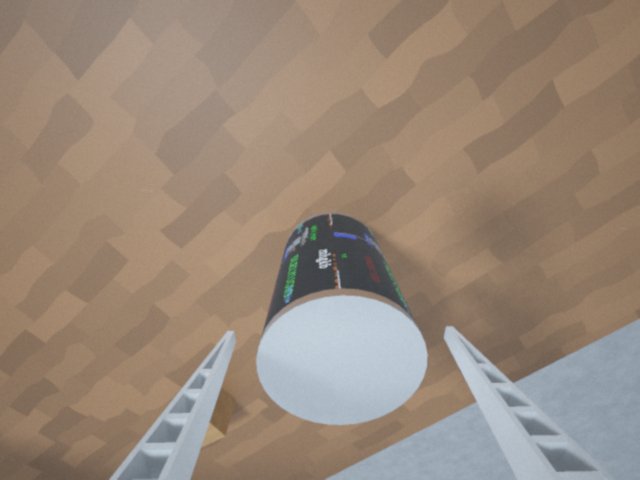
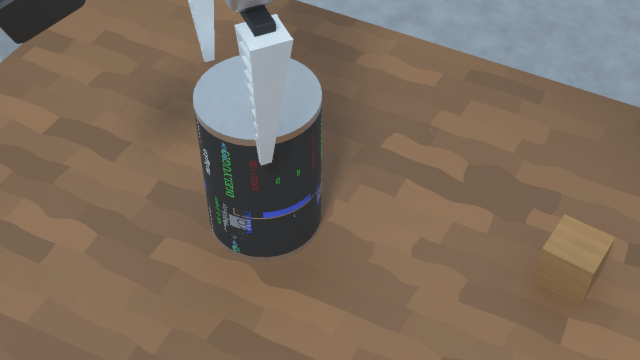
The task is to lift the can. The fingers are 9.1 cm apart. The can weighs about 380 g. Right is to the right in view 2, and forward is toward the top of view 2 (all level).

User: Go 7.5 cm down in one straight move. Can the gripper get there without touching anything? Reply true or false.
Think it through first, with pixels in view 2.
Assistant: Path of the gripper's tip: (235, 108) to (243, 194)
Height above the table: 10.5 cm to 3.0 cm
Nothing is in the way.
Answer: true
